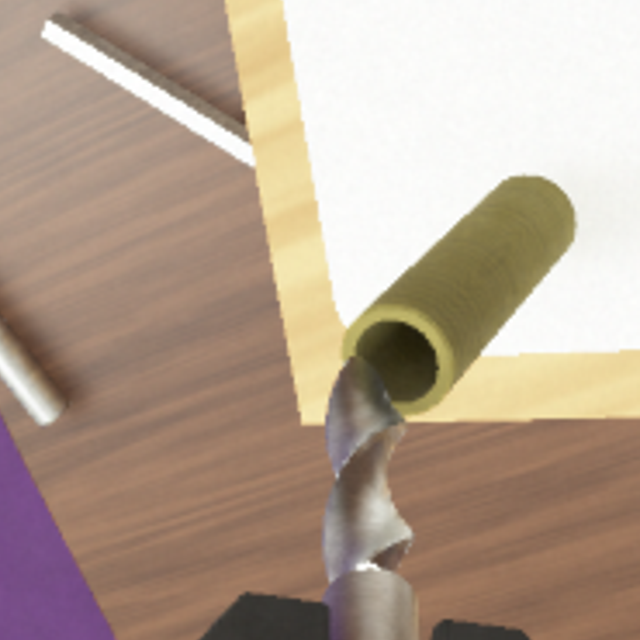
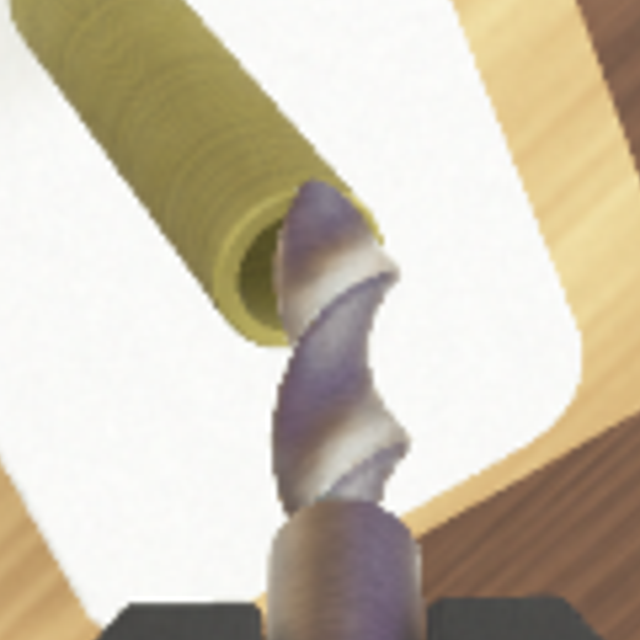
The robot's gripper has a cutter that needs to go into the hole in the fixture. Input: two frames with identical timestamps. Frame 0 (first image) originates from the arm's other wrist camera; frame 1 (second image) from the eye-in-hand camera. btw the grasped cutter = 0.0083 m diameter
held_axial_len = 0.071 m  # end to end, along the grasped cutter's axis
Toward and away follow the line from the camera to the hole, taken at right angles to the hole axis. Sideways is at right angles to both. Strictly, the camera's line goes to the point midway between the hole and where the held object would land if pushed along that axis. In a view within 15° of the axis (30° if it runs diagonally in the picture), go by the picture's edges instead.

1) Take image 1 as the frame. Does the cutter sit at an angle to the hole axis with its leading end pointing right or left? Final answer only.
left

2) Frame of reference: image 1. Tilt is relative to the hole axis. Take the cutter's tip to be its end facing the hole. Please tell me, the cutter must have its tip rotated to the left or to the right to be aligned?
To the right.

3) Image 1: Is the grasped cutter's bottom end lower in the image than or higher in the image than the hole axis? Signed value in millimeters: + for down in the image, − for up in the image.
2.9

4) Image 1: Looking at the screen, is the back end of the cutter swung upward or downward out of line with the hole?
downward

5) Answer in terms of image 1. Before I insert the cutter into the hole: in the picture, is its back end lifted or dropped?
Dropped
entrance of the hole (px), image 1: (396, 362)
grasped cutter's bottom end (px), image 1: (366, 389)
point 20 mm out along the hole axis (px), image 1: (324, 437)
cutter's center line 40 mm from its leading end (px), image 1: (369, 610)
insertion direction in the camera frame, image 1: [0.31, -0.38, 0.87]
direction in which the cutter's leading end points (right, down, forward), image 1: [-0.04, -0.48, 0.88]
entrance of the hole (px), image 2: (301, 271)
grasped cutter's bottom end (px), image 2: (338, 227)
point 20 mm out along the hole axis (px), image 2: (418, 417)
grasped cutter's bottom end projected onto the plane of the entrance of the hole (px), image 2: (332, 220)
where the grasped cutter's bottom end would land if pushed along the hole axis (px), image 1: (370, 385)
